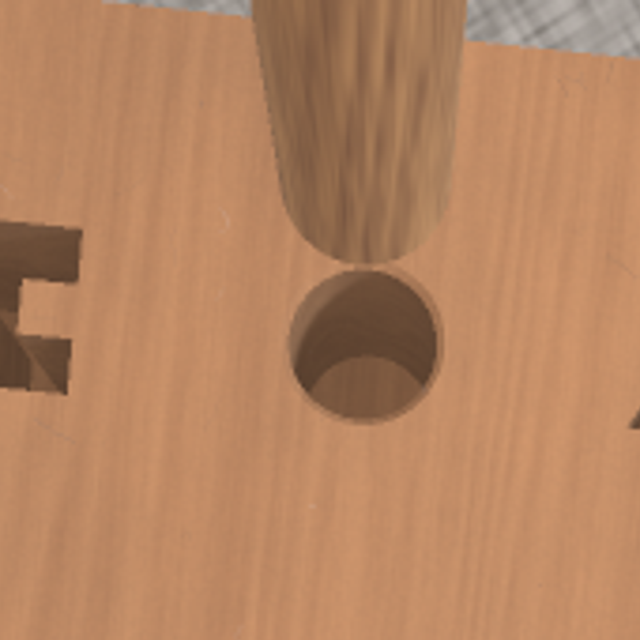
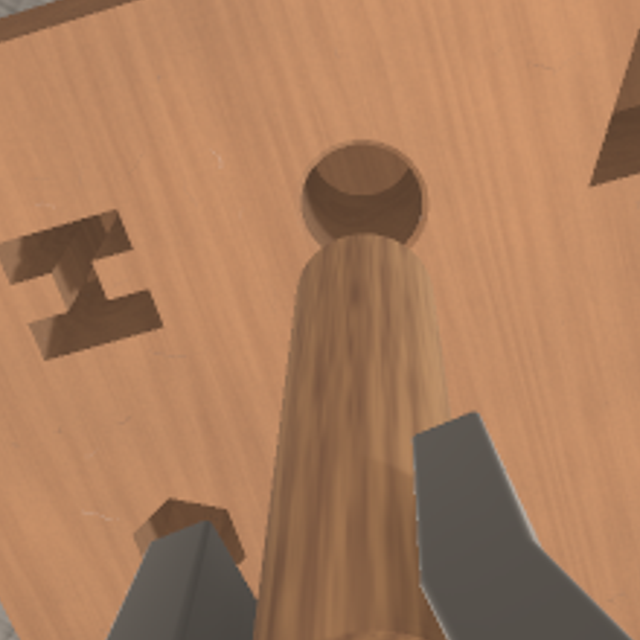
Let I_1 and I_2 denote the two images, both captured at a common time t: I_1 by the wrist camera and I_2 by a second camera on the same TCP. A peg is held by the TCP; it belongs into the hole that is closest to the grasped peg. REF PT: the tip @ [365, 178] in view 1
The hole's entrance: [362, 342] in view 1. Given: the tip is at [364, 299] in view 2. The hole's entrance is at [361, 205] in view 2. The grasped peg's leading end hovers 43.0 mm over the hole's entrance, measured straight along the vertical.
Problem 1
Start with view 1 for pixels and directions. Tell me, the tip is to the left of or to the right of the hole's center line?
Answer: right

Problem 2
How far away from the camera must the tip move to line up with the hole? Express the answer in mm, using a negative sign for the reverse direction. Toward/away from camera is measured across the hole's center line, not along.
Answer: -1.7
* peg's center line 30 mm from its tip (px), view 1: [359, 12]
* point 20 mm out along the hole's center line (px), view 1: [359, 283]
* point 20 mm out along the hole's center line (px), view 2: [361, 250]
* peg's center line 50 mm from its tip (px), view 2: [367, 522]
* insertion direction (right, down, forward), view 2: [-0.01, -0.43, 0.90]
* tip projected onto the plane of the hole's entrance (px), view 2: [364, 192]
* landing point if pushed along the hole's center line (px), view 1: [372, 327]

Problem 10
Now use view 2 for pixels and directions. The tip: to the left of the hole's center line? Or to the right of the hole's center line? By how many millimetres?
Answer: right, 0.4 mm
